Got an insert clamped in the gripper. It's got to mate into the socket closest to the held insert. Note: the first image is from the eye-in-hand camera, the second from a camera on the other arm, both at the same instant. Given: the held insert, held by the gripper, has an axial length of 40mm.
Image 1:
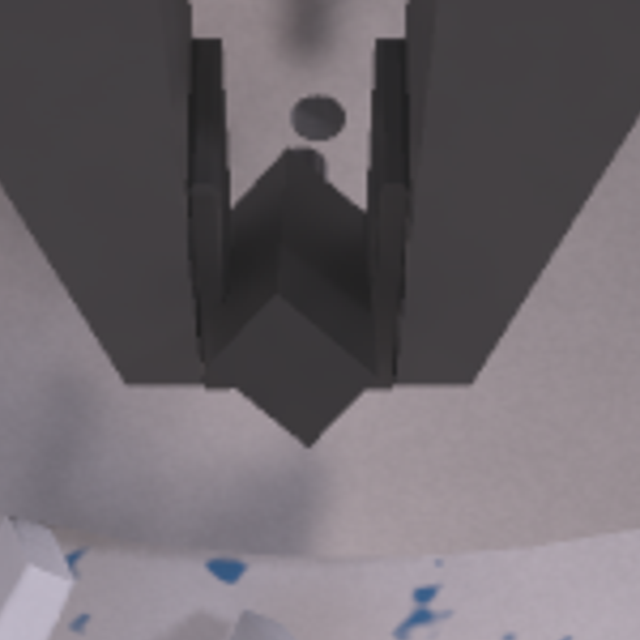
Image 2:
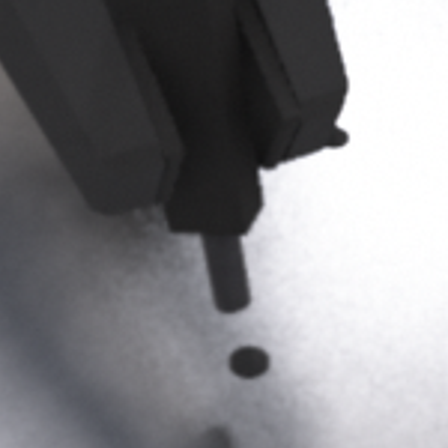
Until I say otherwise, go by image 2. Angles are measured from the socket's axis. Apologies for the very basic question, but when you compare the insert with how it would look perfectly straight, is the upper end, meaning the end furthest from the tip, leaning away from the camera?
Yes
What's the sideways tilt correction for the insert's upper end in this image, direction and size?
Right, 7°
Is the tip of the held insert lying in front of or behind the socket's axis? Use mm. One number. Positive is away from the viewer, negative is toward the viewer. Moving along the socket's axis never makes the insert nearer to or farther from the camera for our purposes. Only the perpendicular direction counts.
0.7
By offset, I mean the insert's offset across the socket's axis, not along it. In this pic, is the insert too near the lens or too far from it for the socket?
Too far
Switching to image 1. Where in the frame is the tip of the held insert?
(302, 170)
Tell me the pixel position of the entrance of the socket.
(318, 118)
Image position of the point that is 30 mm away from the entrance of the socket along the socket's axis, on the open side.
(309, 368)
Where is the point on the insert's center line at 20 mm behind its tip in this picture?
(298, 259)
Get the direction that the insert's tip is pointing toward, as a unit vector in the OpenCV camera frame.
[0.02, -0.35, 0.94]
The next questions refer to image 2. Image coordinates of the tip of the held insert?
(232, 303)
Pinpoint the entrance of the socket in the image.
(249, 362)
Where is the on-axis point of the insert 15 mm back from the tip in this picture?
(208, 167)
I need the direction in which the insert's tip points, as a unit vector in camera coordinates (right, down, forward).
[0.10, 0.81, 0.58]
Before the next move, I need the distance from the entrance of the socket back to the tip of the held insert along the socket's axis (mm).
8.7 mm
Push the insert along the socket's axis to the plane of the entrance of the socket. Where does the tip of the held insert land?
(235, 357)
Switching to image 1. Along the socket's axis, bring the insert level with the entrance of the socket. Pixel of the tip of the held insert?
(305, 105)
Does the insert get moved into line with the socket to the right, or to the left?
right
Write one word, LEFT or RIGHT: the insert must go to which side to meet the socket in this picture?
RIGHT
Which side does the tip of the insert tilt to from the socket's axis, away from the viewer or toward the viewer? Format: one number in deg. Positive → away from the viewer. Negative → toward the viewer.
19
